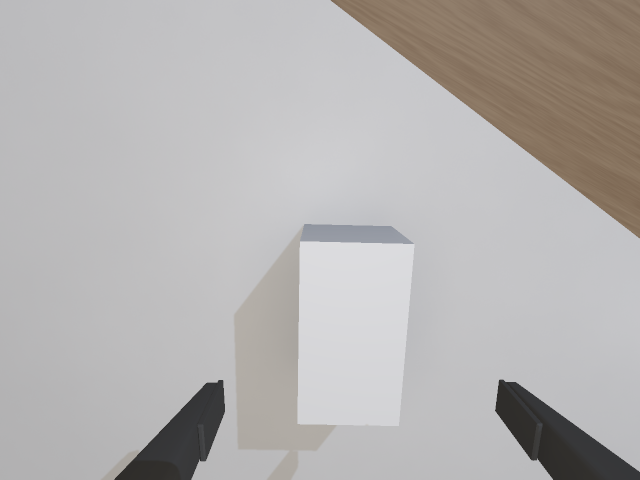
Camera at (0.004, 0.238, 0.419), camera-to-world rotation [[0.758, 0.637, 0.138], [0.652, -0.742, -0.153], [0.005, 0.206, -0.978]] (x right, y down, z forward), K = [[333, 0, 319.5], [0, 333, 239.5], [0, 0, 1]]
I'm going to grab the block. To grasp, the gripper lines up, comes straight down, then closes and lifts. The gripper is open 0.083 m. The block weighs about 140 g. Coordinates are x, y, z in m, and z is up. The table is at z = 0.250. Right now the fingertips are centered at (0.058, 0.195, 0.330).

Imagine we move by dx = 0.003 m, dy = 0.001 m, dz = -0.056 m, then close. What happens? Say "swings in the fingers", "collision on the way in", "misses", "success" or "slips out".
success
